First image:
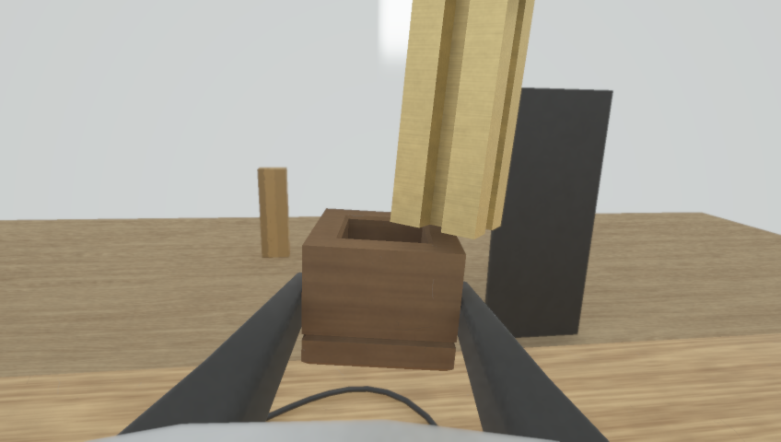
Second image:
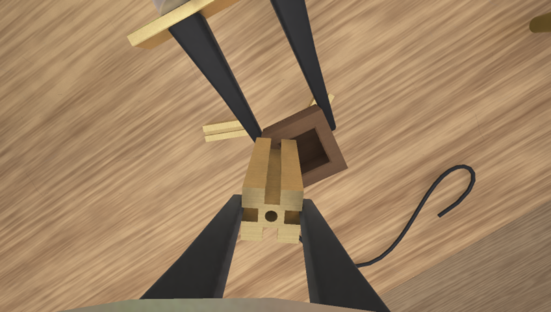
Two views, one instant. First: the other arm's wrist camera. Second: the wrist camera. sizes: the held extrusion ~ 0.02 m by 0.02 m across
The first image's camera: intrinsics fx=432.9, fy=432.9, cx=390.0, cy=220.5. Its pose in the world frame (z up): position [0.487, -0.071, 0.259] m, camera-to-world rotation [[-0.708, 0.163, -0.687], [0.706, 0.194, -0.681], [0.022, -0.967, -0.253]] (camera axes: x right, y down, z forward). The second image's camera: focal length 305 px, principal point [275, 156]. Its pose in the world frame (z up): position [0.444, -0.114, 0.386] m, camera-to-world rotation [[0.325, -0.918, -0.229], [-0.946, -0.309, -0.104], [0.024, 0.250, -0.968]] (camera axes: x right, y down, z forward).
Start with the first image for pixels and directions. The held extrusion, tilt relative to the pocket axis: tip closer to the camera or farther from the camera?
closer
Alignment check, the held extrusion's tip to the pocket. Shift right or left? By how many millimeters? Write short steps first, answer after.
Tip at [447, 223], pocket at [385, 227]
Gap along the axis ≈ 3.5 mm
Pushed straight in, it lands at [446, 238]
Its miss has a component of 61.1 px right
Scale that way ≈ 4.08 px/mm
Offset = 61.1 / 4.08 = 15.0 mm
=> 15.0 mm left
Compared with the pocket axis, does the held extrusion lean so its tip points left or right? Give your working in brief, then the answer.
Tip at [447, 223]
30 mm back along its center line: [464, 92]
If it were straight, that would be at [460, 92]
The difference has a component of 4.7 px right
At about 4.56 px/mm, that's 4.7 / 4.56 = 1.0 mm
Its back end leans asin(1.0 / 30) = 2° that way, so its tip points left
=> left
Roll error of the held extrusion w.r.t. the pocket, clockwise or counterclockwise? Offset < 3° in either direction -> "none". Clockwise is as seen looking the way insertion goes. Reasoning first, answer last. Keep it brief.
Across its tip, its midline runs from [409, 216] to [488, 232]
Matched to the pocket, that would run from [405, 219] to [489, 227]
So it's rolled about 30° clockwise
=> clockwise
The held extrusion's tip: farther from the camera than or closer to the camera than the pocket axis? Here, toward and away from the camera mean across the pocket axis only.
closer
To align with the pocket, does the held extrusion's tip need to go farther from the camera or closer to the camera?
farther
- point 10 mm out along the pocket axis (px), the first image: [387, 188]
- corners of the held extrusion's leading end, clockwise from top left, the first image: [390, 221], [426, 211], [500, 225], [474, 239]
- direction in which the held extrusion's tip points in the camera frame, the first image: [-0.10, 0.97, 0.20]
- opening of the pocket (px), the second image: [304, 153]
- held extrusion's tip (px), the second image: [275, 157]
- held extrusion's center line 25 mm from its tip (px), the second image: [273, 175]
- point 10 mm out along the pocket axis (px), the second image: [306, 158]
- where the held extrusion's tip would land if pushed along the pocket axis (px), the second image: [275, 155]
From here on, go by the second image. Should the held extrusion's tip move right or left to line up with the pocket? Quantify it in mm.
15.7 mm right
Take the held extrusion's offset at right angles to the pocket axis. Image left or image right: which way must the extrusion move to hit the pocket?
Image right
